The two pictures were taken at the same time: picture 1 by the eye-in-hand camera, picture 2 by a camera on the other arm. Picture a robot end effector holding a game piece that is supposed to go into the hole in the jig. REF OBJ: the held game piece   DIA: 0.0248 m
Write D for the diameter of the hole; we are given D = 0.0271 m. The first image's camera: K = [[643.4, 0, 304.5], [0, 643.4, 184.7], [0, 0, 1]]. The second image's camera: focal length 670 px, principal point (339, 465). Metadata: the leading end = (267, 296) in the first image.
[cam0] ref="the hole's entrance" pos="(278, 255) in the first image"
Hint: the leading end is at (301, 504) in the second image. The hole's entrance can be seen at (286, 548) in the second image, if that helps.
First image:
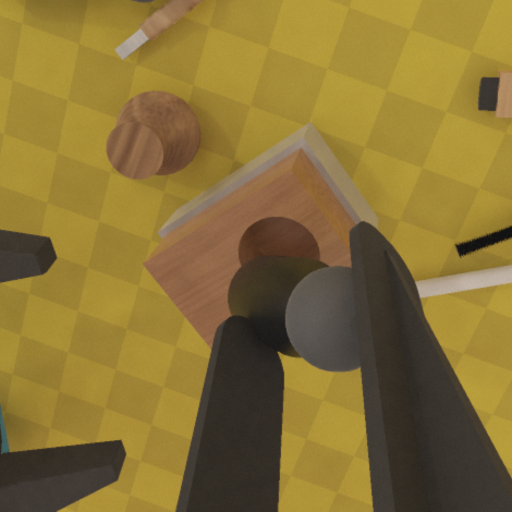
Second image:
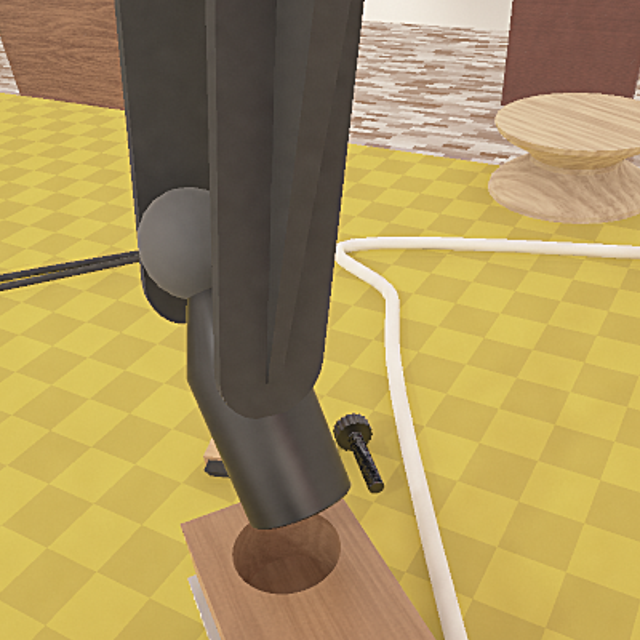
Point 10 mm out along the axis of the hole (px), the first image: (273, 269)
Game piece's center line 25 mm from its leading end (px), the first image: (290, 303)
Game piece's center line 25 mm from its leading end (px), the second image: (259, 403)
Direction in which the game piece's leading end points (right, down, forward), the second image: [0.36, 0.90, 0.23]
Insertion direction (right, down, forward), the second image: [0.05, 0.71, 0.70]
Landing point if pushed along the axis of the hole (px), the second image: (307, 552)
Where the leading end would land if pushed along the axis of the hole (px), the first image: (277, 270)
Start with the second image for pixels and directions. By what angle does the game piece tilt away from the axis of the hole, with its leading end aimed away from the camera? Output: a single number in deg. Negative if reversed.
-32
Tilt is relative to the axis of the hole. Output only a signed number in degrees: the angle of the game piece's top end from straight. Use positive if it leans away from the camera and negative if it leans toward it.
32
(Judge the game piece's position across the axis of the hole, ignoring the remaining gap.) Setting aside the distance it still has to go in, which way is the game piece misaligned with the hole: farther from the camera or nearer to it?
Nearer
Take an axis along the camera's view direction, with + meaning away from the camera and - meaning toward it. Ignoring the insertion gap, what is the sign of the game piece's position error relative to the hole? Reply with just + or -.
-
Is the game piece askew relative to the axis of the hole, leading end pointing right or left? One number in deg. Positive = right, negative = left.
14
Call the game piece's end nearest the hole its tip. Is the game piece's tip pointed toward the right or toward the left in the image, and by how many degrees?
Toward the right, 14°
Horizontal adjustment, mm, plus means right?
-4.9 mm
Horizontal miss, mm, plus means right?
4.9 mm
